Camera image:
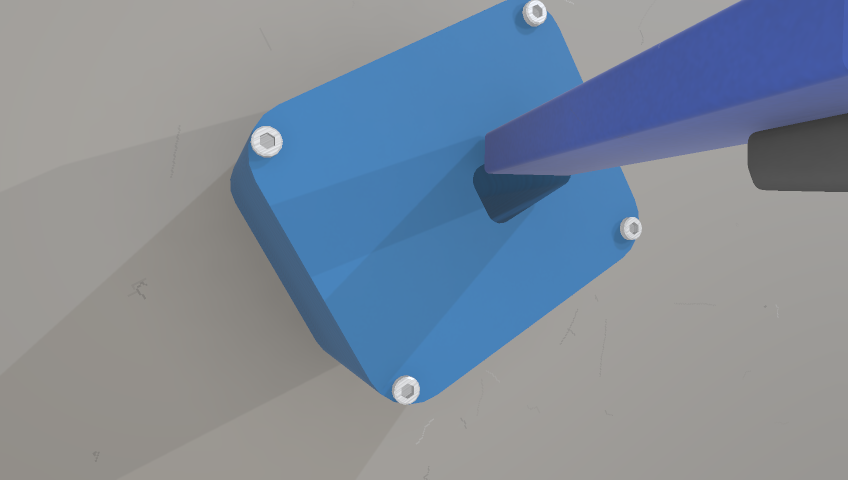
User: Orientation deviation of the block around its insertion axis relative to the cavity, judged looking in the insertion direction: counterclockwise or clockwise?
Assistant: clockwise
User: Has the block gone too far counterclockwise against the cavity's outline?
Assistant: No
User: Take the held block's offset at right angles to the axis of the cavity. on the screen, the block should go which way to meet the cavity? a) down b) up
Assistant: a
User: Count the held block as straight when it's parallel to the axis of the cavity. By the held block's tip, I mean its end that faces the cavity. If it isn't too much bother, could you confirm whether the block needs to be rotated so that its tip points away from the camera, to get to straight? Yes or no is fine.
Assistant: No
